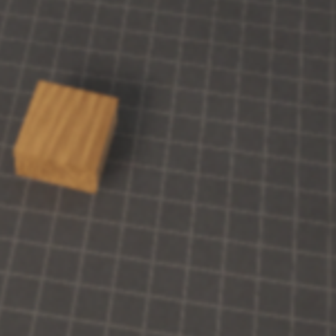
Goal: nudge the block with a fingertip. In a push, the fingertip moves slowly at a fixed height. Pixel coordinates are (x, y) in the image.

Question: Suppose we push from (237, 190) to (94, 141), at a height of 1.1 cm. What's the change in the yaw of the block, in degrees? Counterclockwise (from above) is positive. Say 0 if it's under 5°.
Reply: 0
